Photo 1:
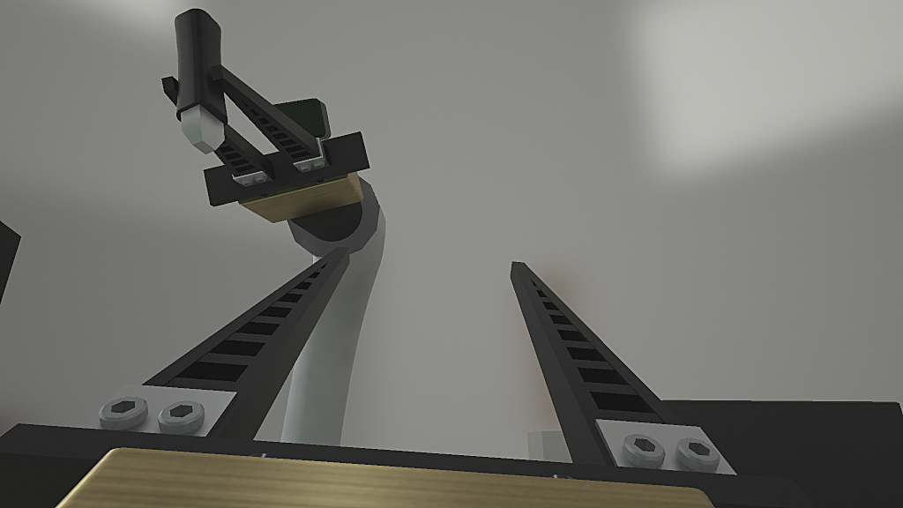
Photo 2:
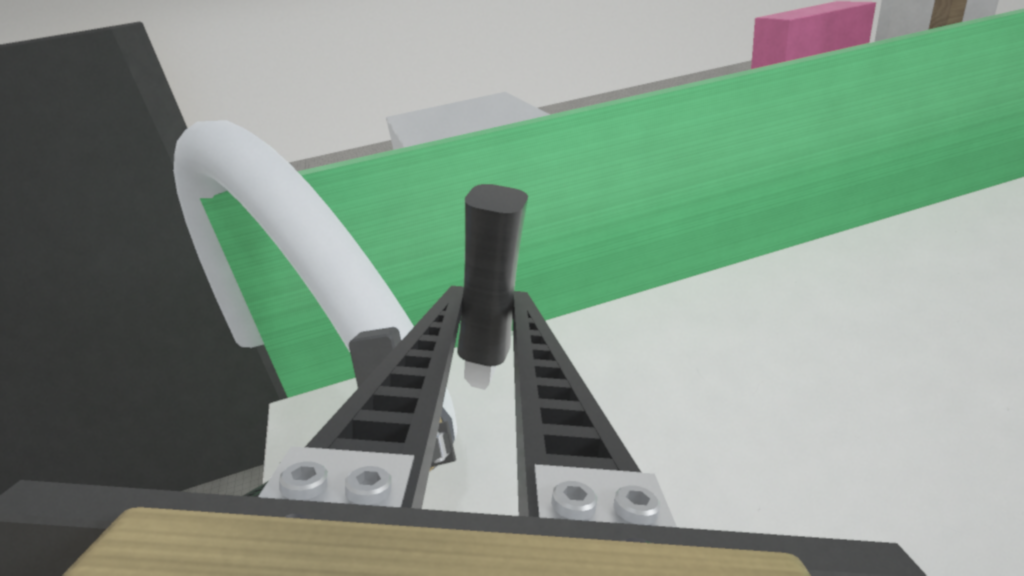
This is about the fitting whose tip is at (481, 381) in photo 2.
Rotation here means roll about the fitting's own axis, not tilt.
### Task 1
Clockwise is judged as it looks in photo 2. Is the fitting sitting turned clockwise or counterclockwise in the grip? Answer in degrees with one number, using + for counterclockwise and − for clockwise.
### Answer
-13

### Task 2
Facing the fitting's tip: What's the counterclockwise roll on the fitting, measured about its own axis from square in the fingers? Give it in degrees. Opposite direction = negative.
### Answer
13

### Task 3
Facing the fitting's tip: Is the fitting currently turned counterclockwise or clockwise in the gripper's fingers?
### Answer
counterclockwise
